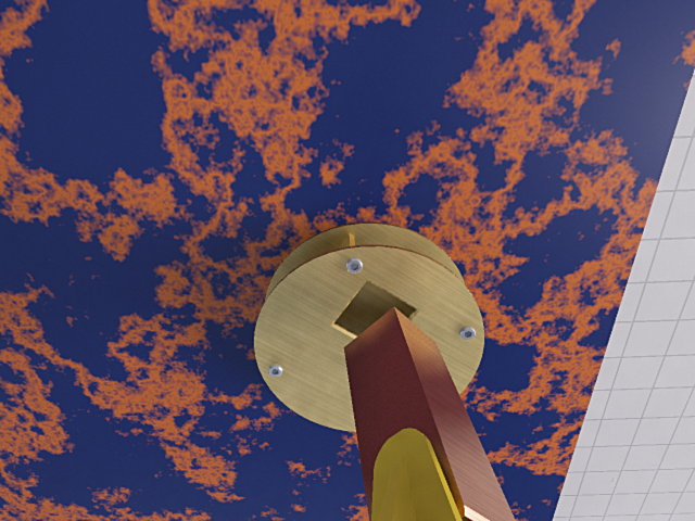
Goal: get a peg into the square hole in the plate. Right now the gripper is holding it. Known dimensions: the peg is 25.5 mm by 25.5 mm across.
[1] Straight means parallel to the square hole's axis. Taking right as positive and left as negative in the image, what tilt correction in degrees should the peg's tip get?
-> 5°

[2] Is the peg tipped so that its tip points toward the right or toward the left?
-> Its tip points toward the left.

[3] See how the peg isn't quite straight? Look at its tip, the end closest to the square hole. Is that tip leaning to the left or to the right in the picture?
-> Left

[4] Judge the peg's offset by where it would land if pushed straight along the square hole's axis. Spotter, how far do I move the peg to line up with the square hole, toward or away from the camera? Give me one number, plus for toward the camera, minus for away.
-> -5.1 mm

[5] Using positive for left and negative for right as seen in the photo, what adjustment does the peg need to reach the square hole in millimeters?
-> +4.7 mm

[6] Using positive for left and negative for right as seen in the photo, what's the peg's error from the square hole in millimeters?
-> -4.7 mm

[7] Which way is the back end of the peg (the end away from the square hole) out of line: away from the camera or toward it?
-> Away from the camera

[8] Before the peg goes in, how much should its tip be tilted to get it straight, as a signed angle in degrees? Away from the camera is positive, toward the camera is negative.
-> +4°

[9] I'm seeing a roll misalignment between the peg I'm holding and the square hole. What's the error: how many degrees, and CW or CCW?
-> 13° CW

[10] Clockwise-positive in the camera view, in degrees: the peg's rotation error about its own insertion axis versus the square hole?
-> 13°

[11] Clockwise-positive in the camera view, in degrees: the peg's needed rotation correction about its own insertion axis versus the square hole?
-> -13°
